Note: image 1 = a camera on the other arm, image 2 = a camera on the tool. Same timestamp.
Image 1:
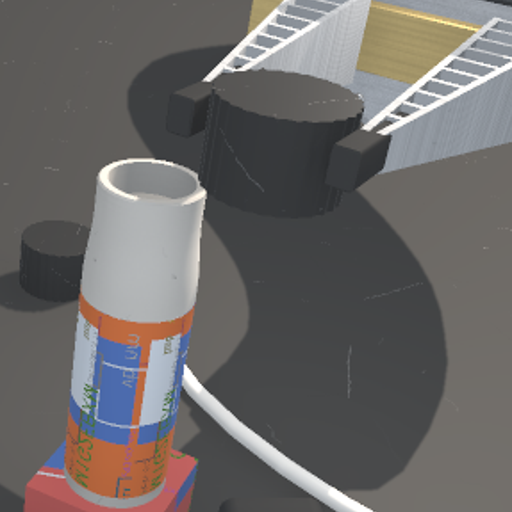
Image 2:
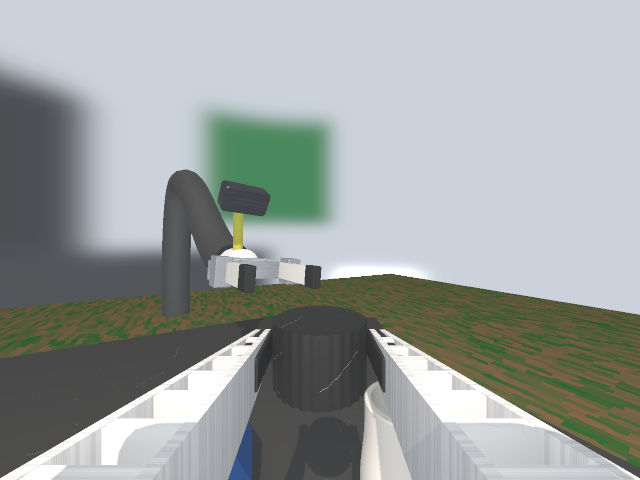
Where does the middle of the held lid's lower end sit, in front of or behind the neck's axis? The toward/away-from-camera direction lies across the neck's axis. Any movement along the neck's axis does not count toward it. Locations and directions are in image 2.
in front

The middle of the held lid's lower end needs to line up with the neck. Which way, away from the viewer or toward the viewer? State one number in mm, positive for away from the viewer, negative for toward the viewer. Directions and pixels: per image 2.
7
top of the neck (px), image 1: [152, 180]
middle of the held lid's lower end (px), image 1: [269, 185]
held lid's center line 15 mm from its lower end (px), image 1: [280, 127]
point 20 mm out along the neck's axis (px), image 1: [161, 107]
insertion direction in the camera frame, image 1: [-0.07, 0.86, 0.51]
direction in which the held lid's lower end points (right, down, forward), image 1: [-0.07, 0.86, 0.51]
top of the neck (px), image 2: [402, 399]
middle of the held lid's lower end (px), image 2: [319, 379]
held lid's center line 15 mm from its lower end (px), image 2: [319, 339]
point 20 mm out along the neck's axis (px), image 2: [402, 347]
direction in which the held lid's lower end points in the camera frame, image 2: [0.00, 1.00, 0.00]
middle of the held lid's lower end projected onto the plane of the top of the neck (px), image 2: [319, 402]
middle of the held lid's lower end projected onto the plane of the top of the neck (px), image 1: [263, 217]

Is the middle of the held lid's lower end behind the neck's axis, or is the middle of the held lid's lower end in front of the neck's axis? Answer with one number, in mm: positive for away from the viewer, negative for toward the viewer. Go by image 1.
-13
